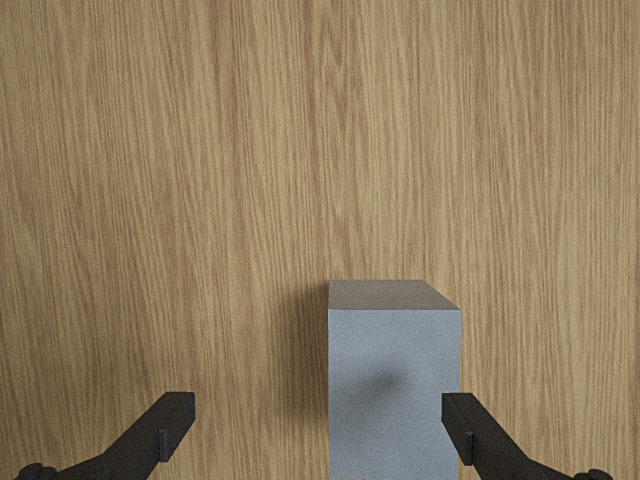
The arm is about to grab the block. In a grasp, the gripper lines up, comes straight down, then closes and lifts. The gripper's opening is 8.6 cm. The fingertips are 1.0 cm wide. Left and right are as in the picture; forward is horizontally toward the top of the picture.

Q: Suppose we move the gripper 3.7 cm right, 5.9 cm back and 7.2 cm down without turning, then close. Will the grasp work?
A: No
